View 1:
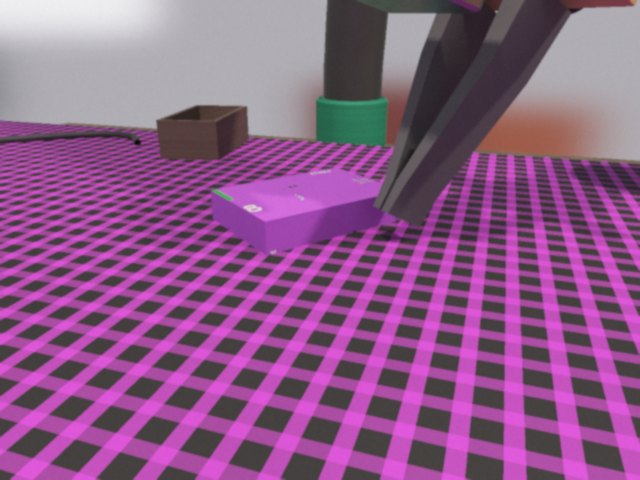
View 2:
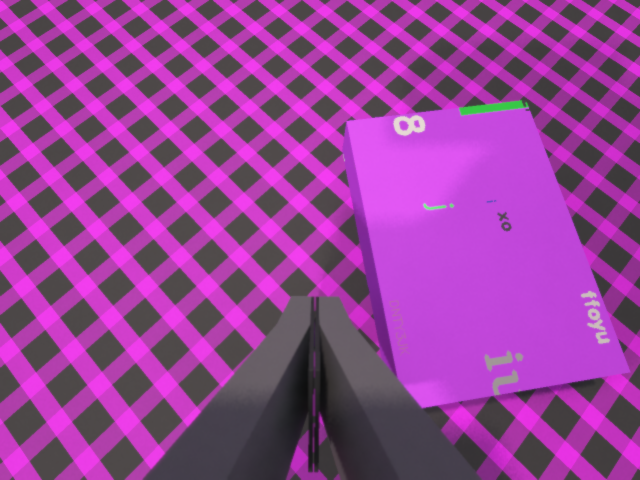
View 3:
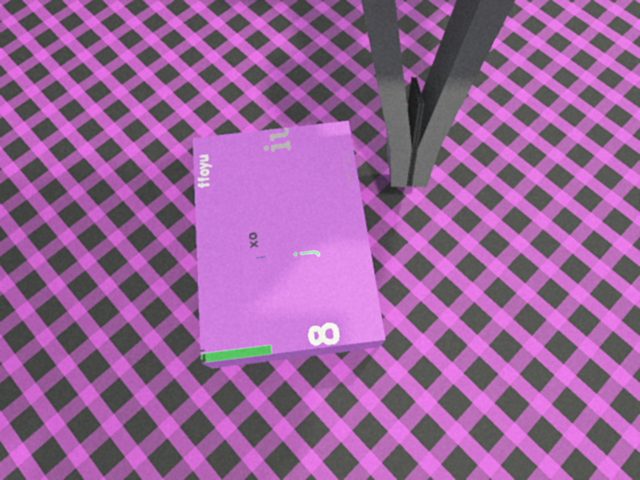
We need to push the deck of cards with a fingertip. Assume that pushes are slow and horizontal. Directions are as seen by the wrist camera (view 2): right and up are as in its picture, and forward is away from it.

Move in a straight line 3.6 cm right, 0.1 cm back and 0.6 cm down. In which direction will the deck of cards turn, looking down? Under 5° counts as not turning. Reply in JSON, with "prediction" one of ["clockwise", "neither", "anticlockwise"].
{"prediction": "anticlockwise"}

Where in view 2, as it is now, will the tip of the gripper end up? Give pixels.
(442, 353)

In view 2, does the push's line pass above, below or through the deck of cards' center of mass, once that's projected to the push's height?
Below it

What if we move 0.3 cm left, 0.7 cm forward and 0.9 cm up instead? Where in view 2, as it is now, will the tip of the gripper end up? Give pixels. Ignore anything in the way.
(305, 297)

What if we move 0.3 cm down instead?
(316, 342)

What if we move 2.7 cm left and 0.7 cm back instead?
(212, 340)

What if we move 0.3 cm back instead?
(314, 335)
